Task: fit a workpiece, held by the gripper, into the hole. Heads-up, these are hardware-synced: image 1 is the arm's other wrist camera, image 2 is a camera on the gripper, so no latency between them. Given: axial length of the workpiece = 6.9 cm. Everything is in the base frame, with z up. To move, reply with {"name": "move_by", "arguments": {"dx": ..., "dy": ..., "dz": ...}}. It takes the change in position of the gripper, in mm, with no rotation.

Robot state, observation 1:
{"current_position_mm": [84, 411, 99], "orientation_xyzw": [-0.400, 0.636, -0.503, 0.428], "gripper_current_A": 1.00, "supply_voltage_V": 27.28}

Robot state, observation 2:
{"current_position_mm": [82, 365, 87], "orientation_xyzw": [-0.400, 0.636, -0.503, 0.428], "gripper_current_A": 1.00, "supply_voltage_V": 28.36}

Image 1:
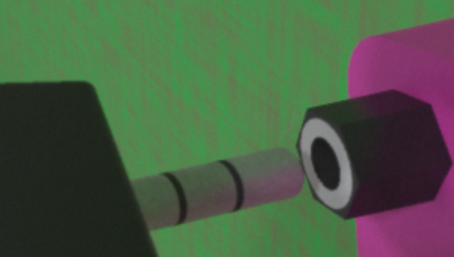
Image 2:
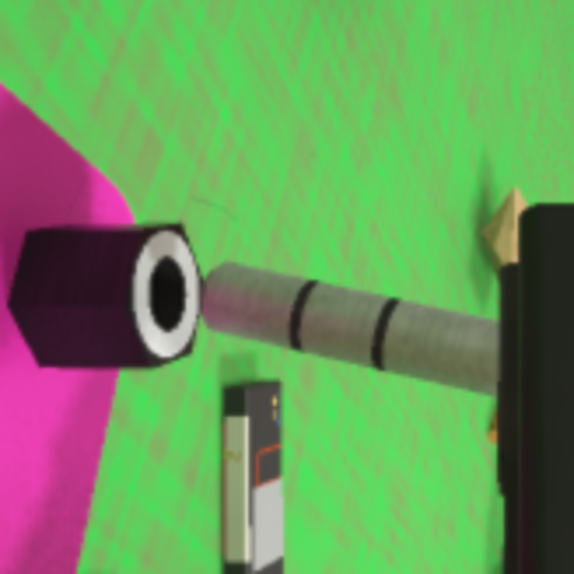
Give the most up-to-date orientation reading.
[-0.400, 0.636, -0.503, 0.428]
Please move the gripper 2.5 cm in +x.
{"name": "move_by", "arguments": {"dx": 25, "dy": 0, "dz": 0}}
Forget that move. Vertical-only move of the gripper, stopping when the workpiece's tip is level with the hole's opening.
{"name": "move_by", "arguments": {"dx": 0, "dy": 0, "dz": -4}}
